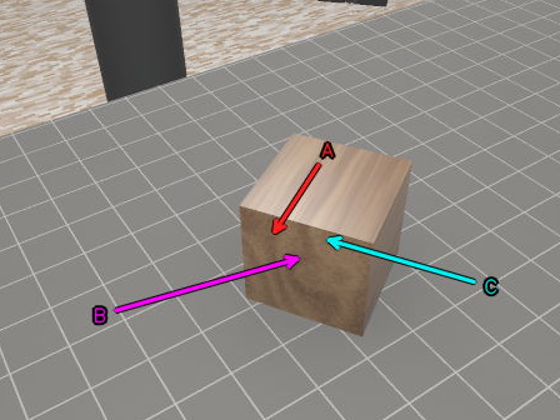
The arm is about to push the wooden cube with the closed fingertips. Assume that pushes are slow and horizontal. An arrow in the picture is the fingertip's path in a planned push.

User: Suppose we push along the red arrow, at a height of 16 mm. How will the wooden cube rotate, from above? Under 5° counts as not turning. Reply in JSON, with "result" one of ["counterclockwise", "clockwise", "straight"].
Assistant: {"result": "counterclockwise"}
